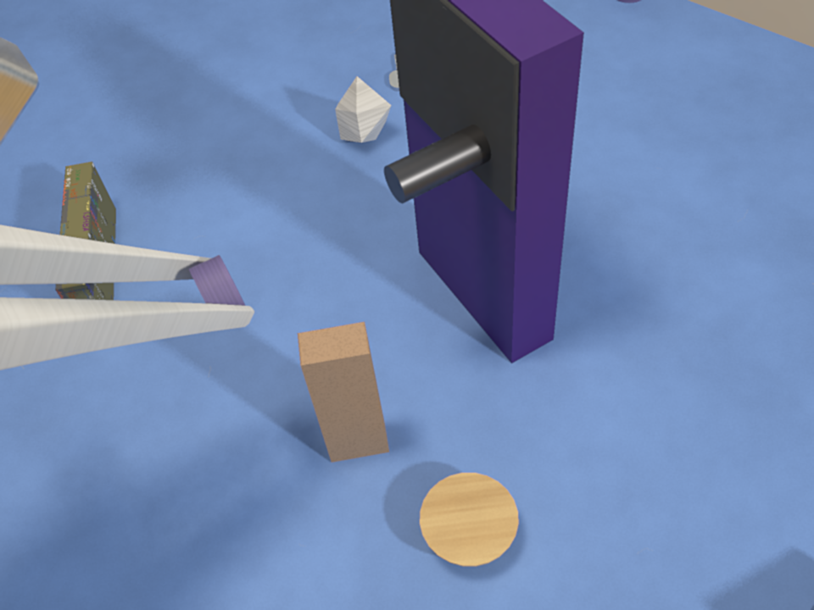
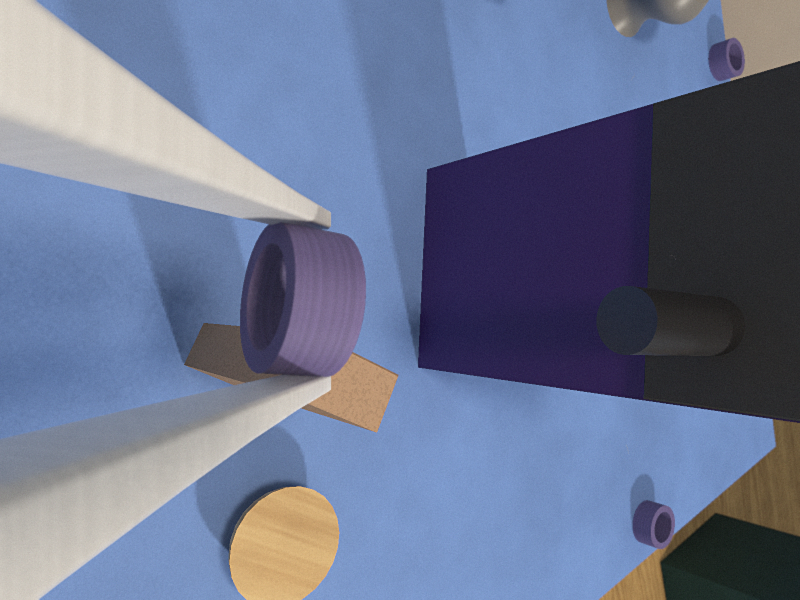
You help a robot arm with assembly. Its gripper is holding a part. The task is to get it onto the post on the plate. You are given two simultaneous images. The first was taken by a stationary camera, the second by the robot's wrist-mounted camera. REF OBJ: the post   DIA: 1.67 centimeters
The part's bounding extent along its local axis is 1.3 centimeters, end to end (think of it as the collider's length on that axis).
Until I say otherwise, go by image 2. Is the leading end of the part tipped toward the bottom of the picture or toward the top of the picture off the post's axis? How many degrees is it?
Down, 3°

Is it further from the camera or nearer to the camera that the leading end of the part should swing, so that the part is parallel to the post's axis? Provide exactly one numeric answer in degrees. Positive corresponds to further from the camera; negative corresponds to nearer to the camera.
3

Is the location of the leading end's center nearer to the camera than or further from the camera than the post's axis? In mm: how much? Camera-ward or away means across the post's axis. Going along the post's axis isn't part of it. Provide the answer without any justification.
Further, 12 mm

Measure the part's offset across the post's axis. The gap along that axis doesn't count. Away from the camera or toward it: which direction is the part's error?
Away from the camera.

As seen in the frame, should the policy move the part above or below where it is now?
Above

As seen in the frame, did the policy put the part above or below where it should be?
Below

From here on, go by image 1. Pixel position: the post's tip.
(394, 184)

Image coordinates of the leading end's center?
(234, 285)

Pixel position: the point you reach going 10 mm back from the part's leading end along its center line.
(211, 296)

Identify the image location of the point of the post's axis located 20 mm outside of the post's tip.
(351, 205)

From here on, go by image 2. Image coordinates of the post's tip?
(625, 320)

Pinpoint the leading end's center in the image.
(331, 305)

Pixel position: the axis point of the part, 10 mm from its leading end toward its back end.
(280, 298)

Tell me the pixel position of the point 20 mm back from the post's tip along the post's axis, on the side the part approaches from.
(571, 316)

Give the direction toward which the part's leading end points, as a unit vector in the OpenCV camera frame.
[0.84, 0.12, 0.53]

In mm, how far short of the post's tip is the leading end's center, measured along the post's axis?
74 mm

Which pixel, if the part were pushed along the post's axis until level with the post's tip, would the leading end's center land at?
(585, 321)

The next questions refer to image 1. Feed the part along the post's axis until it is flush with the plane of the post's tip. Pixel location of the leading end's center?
(397, 205)

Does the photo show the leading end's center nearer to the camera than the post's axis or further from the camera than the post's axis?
Further

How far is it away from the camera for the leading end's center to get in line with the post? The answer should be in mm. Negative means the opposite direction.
-8
